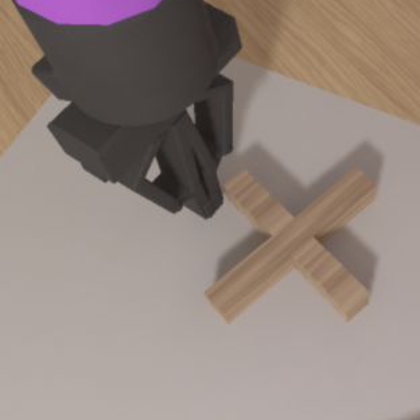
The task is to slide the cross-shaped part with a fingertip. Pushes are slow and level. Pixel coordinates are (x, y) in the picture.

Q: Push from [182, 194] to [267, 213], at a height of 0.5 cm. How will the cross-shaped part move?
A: It slides, and turns clockwise by about 20° (seen from above).
